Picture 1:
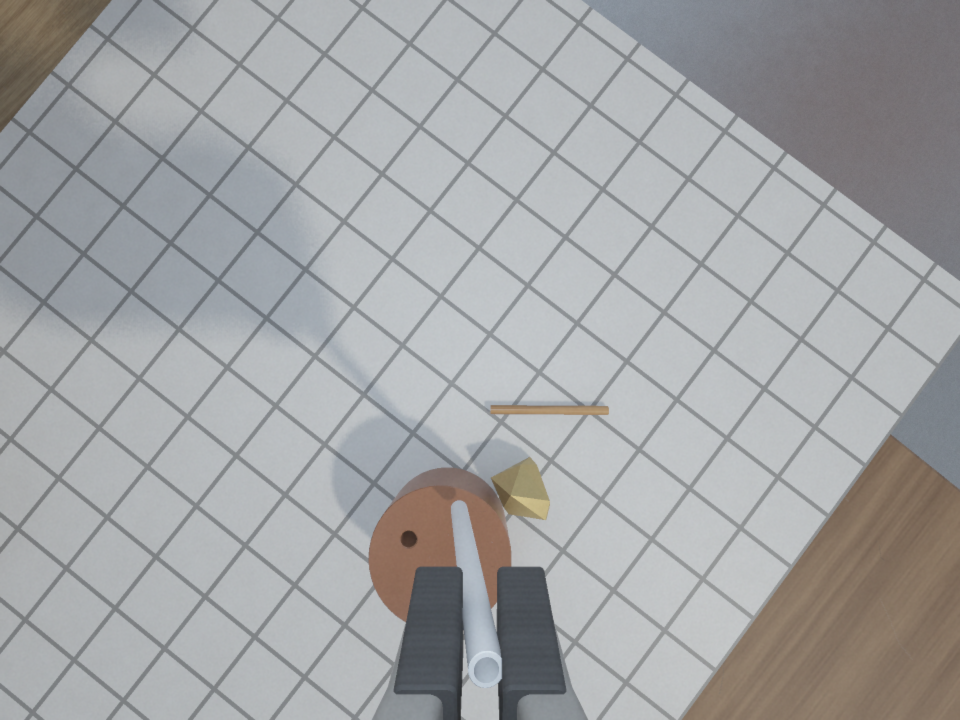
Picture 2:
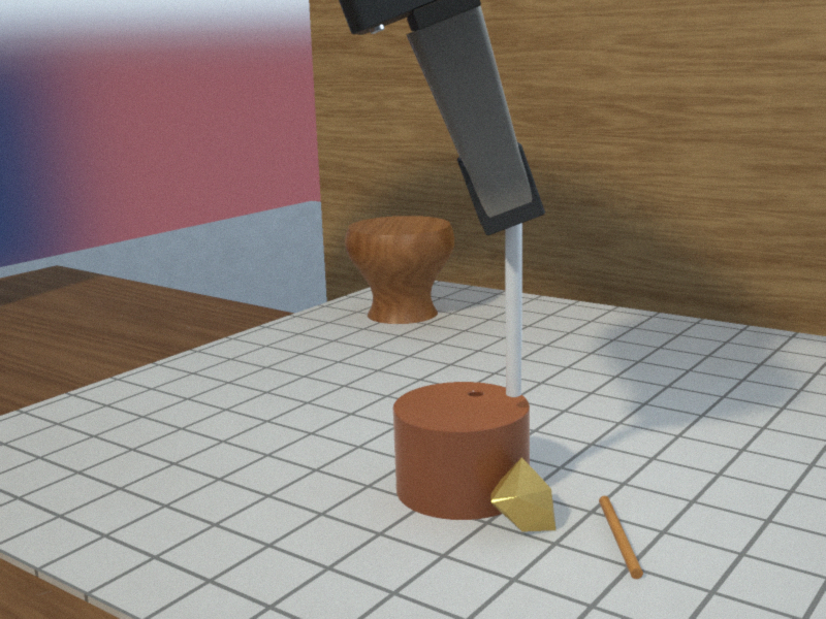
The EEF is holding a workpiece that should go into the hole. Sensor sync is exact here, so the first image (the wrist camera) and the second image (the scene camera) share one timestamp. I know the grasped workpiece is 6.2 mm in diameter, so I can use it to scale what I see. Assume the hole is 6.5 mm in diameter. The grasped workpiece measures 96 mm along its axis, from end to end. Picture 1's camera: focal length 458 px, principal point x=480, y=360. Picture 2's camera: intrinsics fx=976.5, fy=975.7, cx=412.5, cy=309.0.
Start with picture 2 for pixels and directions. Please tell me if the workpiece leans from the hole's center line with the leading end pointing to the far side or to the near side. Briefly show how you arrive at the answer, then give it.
If it were straight, the workpiece would be seen about 69° from end-on
It's seen about 64° from end-on
Its back end leans 69 - 64 = 5° to the near side, so its leading end points to the far side
=> far side
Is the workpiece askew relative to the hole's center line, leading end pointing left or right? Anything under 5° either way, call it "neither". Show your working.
Leading end at x=513, y=393
50 mm back along its center line: x=513, y=276
If it were straight, that would be at x=513, y=273
The difference has a component of 0.2 px right
At about 2.59 px/mm, that's 0.2 / 2.59 = 0.1 mm
Its back end leans asin(0.1 / 50) = 0° that way
=> neither
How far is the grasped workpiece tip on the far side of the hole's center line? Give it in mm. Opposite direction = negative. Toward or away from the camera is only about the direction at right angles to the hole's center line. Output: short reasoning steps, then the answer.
Picture 2: leading end at x=513, y=393, hole at x=475, y=393
Picture 1: leading end at x=459, y=508, hole at x=408, y=539
Let g be the gap along the axis, d the offset away from picture 2's camera, and s the offset to the right in picture 2
s ≈ 15.7 mm
In picture 2 it looks -0.3 mm out along the axis: 0.94 g + 0.35 d - 0.01 s = -0.3
In picture 1 it looks 12.7 mm across the axis (right is positive): -0.95 d - 0.32 s = 12.7
Solving: g = 6.8 mm, d = -18.7 mm
=> -18.7
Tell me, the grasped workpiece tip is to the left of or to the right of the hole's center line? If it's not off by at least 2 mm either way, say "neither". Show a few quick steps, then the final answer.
Leading end at x=513, y=393, hole at x=475, y=393
Gap along the axis ≈ 6.9 mm
Pushed straight in, it lands at x=513, y=409
Its miss has a component of 37.9 px right
Scale that way ≈ 2.41 px/mm
Offset = 37.9 / 2.41 = 15.7 mm
=> right
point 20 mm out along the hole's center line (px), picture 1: x=399, y=559
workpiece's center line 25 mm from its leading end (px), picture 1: x=462, y=530
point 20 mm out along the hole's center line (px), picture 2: x=475, y=348
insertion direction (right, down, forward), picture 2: [0.03, 0.96, 0.27]
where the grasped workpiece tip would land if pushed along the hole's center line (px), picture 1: x=459, y=503
